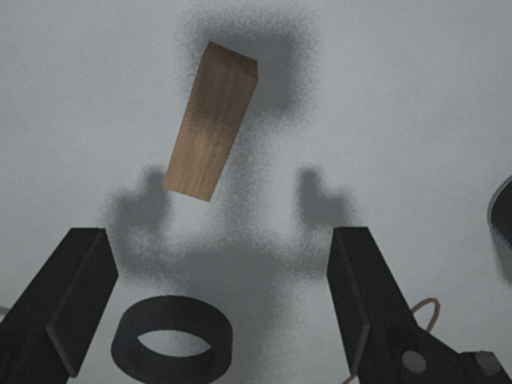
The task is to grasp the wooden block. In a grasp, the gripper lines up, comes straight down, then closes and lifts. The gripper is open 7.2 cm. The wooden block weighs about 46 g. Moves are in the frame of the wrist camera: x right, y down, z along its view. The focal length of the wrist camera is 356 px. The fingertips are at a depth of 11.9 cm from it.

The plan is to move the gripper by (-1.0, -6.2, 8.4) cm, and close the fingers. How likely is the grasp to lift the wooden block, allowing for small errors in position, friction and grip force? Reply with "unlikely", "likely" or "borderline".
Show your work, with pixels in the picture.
Open fingertips: (154, 118) and (281, 118)
Their height above the table: 1.1 cm
Way in: clear.
The fingers overlap it by 2.6 cm from their tips.
Width at the pads: 3.6 cm
Once gripped, the pads press on it head-on.
Weight: about 46 g
Center of mass: (209, 124), 0.1 cm horizontally from the middle of where it's gripped
The pads can hold that.
Answer: likely

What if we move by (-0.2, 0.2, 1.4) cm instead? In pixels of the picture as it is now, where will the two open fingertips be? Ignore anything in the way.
(122, 250) and (315, 249)

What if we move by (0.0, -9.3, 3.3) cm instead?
(143, 19) and (312, 20)

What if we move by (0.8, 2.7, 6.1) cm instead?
(177, 285) and (319, 284)

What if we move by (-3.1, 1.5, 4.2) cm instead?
(82, 270) and (242, 269)
